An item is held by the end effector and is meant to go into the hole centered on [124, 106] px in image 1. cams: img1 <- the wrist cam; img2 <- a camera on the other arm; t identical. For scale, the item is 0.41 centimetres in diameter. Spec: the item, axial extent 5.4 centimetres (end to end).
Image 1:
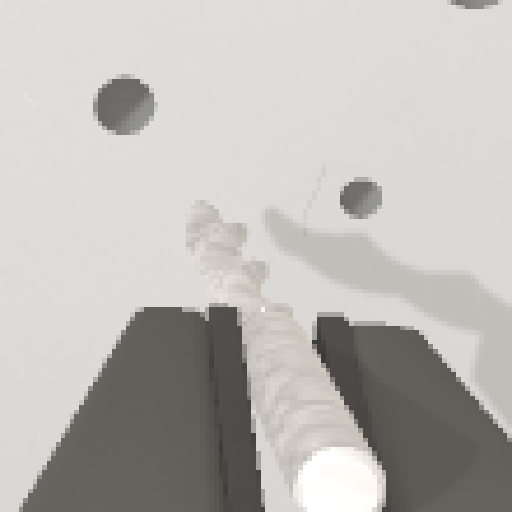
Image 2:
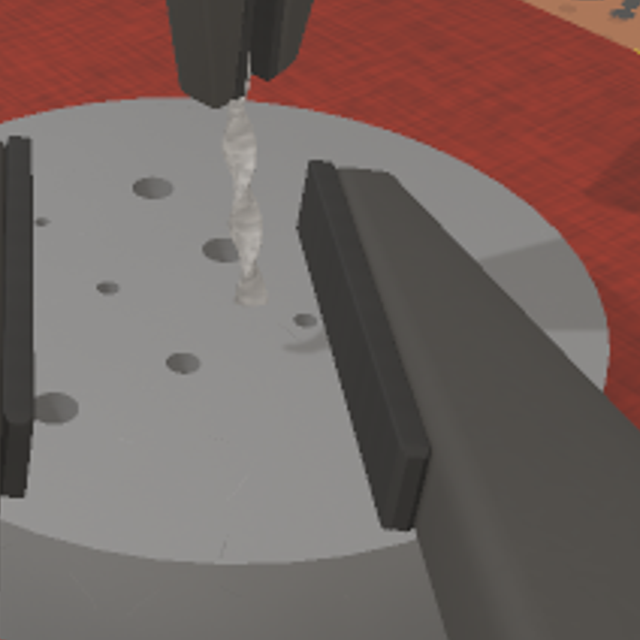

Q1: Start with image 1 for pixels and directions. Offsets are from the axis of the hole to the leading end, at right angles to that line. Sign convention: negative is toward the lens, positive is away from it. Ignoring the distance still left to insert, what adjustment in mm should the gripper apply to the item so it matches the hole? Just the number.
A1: -6.5

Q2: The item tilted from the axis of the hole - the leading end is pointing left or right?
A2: left

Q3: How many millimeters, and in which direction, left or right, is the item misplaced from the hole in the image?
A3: 4.9 mm, right

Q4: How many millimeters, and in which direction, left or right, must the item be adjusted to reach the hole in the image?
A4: 4.9 mm, left

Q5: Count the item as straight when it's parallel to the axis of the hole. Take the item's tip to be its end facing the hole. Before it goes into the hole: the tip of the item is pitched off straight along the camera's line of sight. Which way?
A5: Away from the lens

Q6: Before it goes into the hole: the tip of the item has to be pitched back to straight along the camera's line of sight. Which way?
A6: Toward the lens
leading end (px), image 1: [211, 226]
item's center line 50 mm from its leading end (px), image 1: [327, 465]
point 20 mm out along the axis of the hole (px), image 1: [132, 208]
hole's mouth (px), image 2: [183, 363]
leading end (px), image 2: [251, 302]
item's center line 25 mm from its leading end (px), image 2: [236, 115]
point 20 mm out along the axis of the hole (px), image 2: [187, 230]
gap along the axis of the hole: 8.7 mm
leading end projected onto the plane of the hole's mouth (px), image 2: [248, 358]
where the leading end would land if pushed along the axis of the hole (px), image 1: [203, 181]

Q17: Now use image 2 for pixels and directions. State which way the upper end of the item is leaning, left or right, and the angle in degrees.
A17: Left, 7 degrees

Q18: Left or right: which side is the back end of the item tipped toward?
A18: Left
